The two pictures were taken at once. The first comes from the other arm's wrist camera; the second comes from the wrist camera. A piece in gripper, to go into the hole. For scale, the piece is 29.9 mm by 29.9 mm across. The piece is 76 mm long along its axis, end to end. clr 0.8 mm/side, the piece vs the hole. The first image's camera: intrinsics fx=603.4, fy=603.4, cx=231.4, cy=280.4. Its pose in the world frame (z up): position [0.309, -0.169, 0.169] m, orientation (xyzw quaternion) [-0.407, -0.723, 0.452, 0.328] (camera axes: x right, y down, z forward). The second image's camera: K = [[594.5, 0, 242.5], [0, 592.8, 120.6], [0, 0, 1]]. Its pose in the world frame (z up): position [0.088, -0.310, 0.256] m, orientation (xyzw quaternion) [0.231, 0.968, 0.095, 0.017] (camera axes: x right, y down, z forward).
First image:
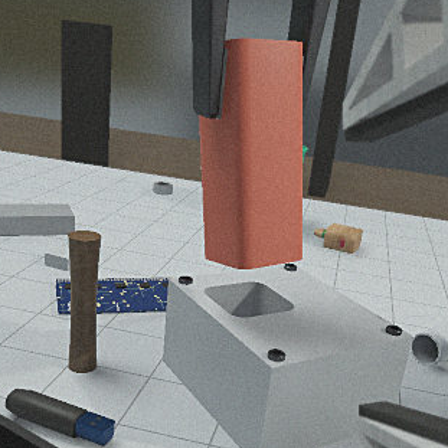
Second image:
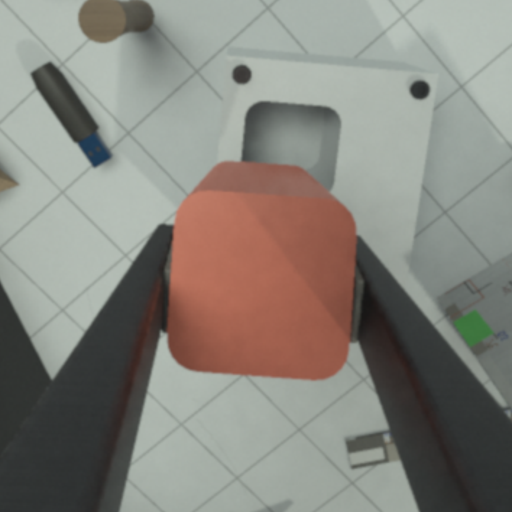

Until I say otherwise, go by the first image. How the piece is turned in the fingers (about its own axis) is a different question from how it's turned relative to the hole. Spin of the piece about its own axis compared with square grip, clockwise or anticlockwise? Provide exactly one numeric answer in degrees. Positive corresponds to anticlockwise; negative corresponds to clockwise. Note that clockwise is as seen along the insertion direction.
0
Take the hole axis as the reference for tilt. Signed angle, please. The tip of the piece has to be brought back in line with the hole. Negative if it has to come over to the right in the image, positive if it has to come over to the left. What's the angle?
8°
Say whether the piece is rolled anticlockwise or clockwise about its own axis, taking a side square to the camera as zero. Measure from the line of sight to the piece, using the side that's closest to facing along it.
Anticlockwise
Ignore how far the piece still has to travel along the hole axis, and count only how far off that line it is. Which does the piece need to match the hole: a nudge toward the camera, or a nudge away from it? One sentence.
It needs a nudge away from the camera.
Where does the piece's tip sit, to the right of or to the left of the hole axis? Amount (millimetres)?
0.2 mm left
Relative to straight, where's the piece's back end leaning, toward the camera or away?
It's leaning away from the camera.
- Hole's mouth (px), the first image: (248, 298)
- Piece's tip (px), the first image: (253, 258)
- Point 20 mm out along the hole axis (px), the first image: (254, 254)
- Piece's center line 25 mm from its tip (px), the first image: (251, 192)
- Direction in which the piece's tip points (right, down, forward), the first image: [0.03, 0.97, 0.24]
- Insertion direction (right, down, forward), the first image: [-0.11, 0.92, 0.38]
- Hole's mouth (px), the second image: (290, 150)
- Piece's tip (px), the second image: (257, 213)
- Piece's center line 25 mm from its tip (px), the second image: (258, 229)
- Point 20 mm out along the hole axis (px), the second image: (296, 166)
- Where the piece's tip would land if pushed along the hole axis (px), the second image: (255, 188)
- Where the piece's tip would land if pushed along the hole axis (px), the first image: (245, 315)
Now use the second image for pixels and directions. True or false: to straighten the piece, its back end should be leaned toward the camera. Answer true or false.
false
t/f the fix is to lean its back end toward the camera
false
